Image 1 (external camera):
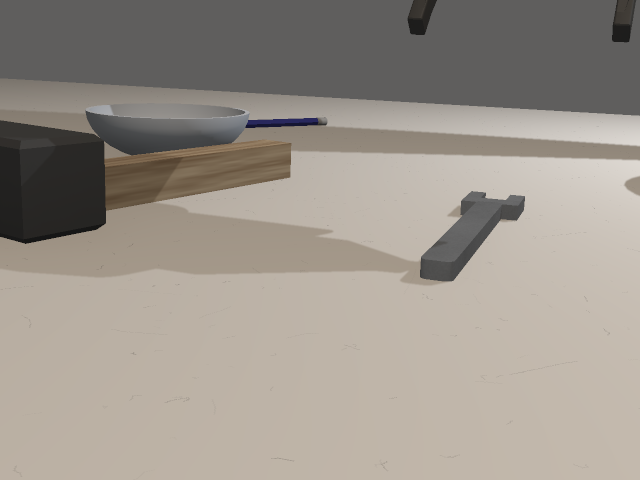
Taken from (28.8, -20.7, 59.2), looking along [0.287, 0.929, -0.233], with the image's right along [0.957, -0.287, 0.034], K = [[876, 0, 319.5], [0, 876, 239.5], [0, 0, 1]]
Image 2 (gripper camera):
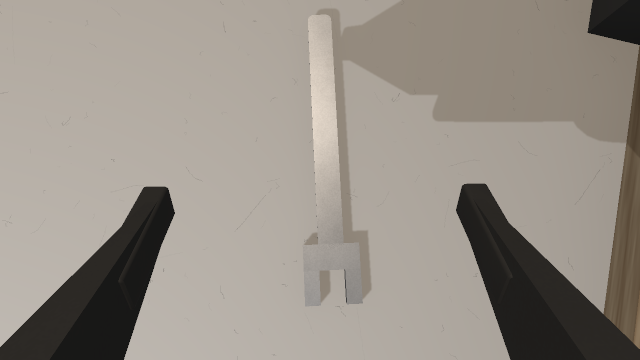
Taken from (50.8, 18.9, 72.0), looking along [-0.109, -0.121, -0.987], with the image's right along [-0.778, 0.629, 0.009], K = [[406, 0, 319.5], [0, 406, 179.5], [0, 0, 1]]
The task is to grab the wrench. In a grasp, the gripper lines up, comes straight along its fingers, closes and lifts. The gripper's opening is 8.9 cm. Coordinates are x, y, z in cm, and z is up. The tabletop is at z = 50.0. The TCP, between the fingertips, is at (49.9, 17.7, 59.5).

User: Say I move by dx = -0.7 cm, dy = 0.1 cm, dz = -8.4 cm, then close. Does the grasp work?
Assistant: Yes.

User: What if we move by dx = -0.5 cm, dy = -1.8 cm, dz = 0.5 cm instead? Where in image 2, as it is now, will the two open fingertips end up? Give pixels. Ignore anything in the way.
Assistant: (146, 142) and (437, 139)

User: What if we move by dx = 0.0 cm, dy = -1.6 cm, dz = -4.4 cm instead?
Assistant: (185, 181) and (396, 180)

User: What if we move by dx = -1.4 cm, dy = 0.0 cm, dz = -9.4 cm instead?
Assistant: (254, 203) and (417, 202)

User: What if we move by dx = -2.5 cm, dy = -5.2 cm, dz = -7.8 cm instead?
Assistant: (205, 110) and (375, 109)
